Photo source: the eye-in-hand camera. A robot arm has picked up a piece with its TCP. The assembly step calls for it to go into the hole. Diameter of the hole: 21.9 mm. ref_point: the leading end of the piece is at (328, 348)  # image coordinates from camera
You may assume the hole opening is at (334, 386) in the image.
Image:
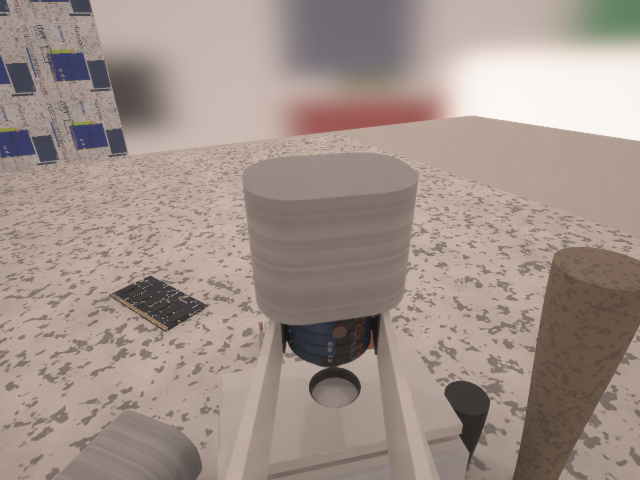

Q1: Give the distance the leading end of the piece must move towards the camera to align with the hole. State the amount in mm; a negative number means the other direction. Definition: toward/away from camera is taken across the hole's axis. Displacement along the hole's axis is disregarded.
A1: -2.3
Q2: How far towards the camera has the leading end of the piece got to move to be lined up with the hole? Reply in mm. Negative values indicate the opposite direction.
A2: -2.3
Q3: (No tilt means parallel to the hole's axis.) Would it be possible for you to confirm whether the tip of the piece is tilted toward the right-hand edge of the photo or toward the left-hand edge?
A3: It is tilted toward the left-hand edge.
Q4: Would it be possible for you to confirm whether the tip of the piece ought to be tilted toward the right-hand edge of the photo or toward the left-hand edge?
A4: It ought to be tilted toward the right-hand edge.
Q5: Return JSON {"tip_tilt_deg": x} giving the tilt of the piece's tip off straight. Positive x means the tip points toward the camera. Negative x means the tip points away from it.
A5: {"tip_tilt_deg": -4}
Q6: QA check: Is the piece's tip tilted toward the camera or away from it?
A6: The tip is tilted 4° away from the camera.
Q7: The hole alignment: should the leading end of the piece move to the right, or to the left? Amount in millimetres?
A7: Right, 2.3 mm
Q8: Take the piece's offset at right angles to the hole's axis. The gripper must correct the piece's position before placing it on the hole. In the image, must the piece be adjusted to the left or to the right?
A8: To the right
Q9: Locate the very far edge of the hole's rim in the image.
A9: (334, 368)
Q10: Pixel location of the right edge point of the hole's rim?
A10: (358, 385)
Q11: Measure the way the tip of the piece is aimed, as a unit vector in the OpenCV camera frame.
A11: [0.01, 0.87, 0.50]
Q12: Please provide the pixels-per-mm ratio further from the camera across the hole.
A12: 1.7
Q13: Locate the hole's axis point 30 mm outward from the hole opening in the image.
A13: (333, 334)
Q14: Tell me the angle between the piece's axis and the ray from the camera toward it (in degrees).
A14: 44°
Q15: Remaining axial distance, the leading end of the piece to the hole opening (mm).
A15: 24.2 mm
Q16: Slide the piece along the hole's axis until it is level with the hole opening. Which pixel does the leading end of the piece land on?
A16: (329, 390)
